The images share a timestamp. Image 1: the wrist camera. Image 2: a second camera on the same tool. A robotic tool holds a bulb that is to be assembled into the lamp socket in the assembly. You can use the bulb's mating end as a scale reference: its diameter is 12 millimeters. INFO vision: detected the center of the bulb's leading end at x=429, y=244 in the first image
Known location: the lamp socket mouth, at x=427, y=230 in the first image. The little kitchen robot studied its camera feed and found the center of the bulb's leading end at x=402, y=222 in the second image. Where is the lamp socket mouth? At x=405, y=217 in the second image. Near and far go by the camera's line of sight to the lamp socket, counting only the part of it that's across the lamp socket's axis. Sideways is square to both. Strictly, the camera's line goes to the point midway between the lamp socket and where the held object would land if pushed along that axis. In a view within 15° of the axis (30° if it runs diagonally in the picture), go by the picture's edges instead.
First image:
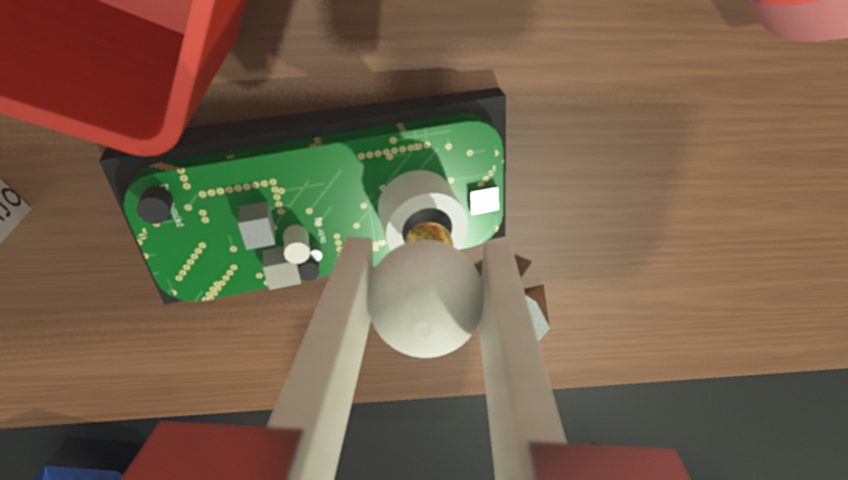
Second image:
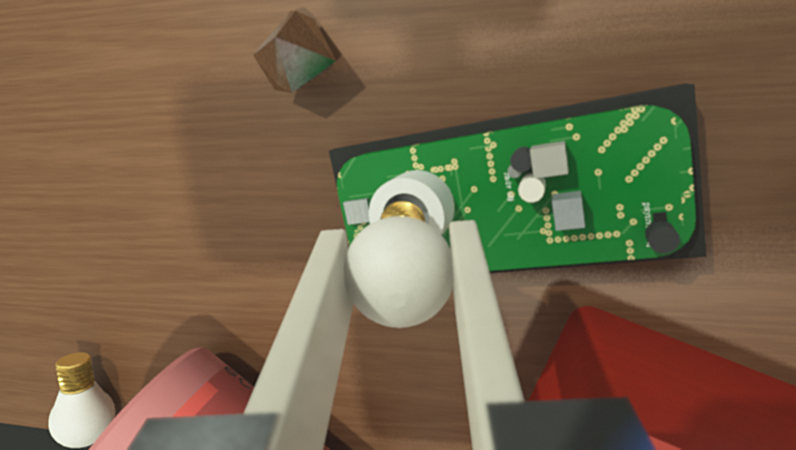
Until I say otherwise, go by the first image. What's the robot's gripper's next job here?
Swing the bulb's back end 11° to the right and 14° away from the viewer, pivoting on its leading end. Move the bulb 1 mm to the right. Then guide it straight in.
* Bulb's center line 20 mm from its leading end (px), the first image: x=426, y=283
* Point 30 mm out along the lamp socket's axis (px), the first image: x=461, y=306
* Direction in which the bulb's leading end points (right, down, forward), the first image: [0.03, -0.40, 0.92]
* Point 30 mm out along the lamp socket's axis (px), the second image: x=363, y=251
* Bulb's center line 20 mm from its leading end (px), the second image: x=400, y=258
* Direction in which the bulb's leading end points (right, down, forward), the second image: [0.03, -0.40, 0.92]
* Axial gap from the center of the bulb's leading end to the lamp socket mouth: 6 mm
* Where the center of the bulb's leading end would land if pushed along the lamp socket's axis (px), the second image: x=409, y=216
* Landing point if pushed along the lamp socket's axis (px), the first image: x=423, y=231
